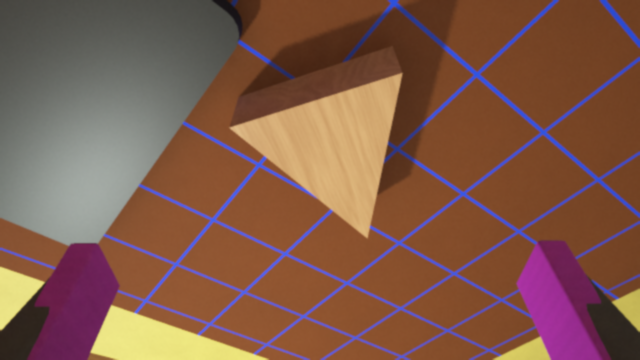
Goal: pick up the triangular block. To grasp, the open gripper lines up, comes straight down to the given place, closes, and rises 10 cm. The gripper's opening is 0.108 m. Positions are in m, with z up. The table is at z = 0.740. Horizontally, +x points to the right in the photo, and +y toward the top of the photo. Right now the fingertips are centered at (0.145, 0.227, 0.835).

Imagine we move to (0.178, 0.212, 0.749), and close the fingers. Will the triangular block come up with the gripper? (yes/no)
no

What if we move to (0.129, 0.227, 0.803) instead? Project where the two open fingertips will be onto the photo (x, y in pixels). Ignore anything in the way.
(101, 186) and (439, 185)

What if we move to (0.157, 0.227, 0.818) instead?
(175, 219) and (545, 218)

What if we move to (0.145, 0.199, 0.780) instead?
(185, 202) and (450, 200)

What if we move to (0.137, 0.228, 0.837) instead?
(78, 270) and (501, 268)

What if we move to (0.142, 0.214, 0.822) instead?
(132, 262) and (486, 260)

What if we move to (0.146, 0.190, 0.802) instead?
(180, 259) and (465, 258)
